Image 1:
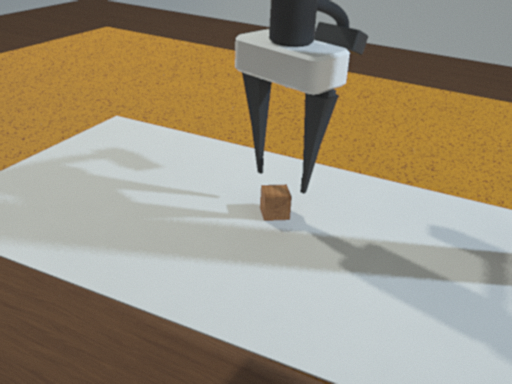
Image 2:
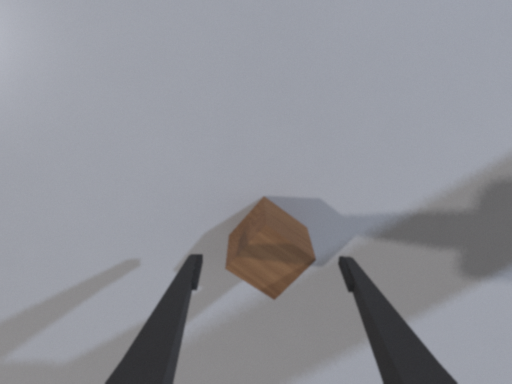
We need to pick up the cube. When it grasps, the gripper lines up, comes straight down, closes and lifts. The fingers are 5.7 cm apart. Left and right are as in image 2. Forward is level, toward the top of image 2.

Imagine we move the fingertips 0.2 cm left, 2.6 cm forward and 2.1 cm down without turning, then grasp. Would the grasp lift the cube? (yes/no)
no

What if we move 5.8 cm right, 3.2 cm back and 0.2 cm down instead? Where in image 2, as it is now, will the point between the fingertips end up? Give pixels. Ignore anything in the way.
(395, 313)

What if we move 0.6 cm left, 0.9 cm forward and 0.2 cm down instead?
(256, 237)

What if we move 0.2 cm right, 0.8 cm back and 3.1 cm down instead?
(270, 236)

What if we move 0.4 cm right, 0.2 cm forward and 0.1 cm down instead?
(279, 253)

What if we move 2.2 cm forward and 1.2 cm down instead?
(270, 200)
